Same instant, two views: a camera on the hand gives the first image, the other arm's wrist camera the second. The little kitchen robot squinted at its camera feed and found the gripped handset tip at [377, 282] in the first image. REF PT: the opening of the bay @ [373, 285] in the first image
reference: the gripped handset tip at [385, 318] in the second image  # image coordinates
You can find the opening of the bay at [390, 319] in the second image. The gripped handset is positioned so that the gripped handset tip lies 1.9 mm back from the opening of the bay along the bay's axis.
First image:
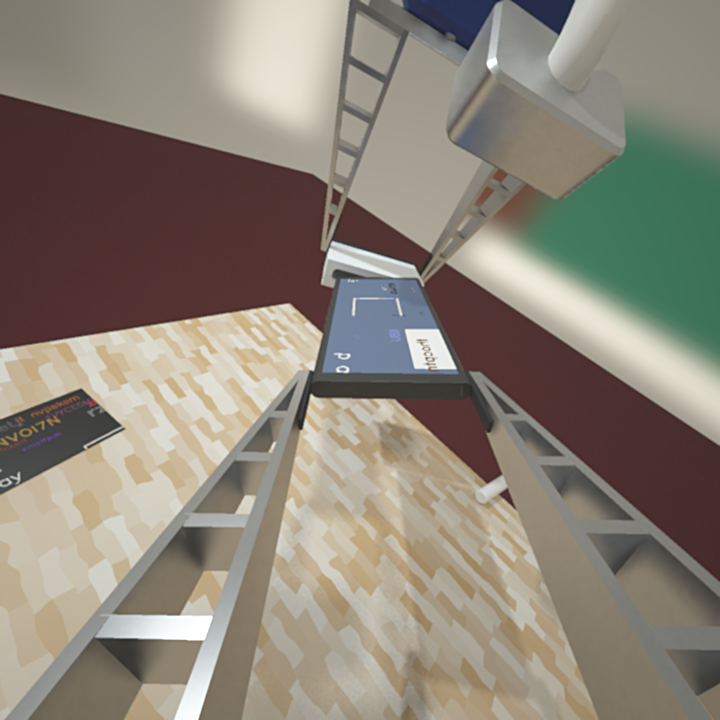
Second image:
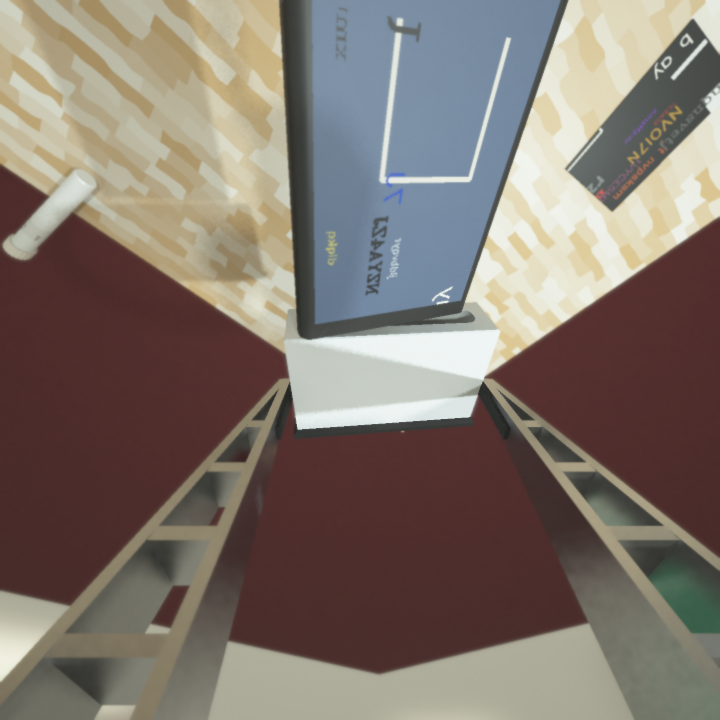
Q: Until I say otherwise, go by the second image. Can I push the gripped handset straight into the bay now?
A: Not yet. Swing the gripped handset's tail end 4° left, pivoting on its tip. Twist it 16° clockwise, as seen from its tail end. Move the gripped handset 1.3 mm right and 3.3 mm to the far side. Then guide it straight in.

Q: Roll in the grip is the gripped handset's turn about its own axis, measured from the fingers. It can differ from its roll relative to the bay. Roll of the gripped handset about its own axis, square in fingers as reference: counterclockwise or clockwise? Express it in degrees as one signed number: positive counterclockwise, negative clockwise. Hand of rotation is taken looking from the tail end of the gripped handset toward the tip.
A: 0

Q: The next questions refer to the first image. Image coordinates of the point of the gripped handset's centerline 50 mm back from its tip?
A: [381, 313]

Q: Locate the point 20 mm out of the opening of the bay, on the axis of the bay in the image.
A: [375, 297]

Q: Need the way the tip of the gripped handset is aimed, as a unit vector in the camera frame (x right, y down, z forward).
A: [0.01, -0.52, 0.85]

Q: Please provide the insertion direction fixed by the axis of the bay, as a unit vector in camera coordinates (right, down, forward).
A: [-0.03, -0.57, 0.82]

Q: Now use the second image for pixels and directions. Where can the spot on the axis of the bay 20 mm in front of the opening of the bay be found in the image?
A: [395, 256]

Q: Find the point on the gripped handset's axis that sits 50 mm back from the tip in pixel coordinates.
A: [420, 109]

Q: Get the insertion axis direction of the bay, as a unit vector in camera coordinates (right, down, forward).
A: [-0.02, 0.78, 0.63]

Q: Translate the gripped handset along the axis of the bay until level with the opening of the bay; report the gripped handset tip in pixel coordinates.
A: [385, 324]

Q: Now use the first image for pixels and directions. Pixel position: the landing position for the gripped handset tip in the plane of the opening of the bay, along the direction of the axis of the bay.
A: [377, 281]
